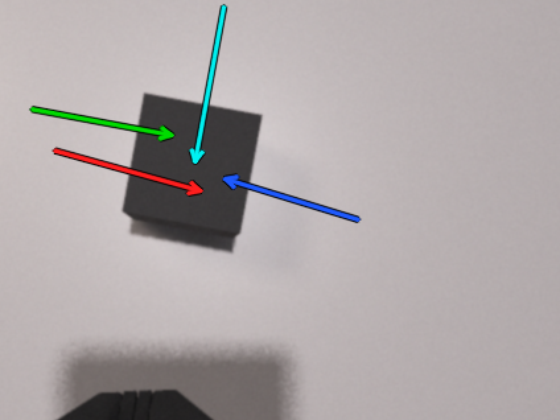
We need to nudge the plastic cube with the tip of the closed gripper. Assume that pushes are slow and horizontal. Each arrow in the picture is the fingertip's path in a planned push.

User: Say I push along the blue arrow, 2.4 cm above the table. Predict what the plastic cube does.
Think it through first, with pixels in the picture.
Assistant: The push goes from [357, 219] to [225, 178].
In the picture, it goes mostly left.
The center of mass is at [192, 171].
The push's line passes through the center of mass.
Pushing left, through the center of mass, slides it with almost no turn.
Answer: It slides along with almost no turn.
